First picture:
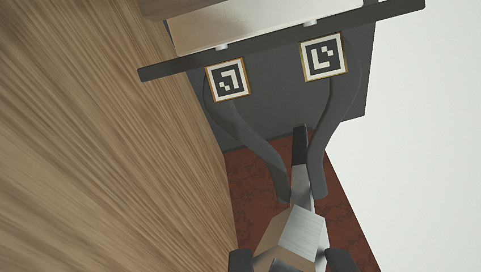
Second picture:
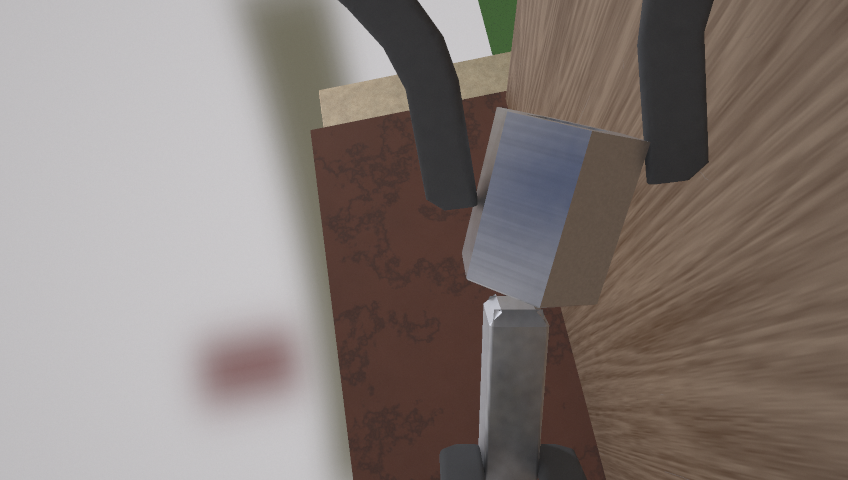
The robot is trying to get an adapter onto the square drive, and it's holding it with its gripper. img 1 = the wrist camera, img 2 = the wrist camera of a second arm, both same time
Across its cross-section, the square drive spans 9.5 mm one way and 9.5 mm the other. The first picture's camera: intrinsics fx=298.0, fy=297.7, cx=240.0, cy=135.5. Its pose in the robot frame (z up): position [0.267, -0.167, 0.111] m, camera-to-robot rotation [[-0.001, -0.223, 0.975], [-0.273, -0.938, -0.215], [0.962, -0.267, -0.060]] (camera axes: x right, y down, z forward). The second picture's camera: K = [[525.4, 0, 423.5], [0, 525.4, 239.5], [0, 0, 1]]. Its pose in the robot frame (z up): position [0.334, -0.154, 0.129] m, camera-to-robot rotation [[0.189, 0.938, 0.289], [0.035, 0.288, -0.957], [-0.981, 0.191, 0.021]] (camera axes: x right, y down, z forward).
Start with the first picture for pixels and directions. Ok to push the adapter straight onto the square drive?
No. Tilt the adapter's tail end 12 degrees to the right, pivoting on its leading end. Twist it 31 degrees anticlockwise, as seen from its tail end. Shift the adapter 1.1 mm to the right and 4.5 mm away from the viewer. Then guide it straight on.
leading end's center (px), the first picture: (300, 230)
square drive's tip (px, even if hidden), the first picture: (303, 232)
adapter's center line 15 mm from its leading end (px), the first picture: (291, 257)
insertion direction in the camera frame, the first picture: [0.18, -0.27, 0.95]
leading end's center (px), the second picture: (524, 278)
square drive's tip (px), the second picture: (515, 302)
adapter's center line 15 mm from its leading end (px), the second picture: (551, 183)
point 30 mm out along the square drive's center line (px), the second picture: (525, 115)
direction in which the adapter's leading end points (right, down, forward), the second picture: [-0.20, 0.94, 0.29]
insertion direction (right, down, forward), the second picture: [0.00, 0.96, 0.29]
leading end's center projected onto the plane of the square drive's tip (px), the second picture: (522, 314)
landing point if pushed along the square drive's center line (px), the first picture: (300, 222)

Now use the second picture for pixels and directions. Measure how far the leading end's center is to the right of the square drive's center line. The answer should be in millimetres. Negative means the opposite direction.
+1.3

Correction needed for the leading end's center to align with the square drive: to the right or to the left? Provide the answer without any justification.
left

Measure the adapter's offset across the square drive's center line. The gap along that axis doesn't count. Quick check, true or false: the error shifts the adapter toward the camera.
True
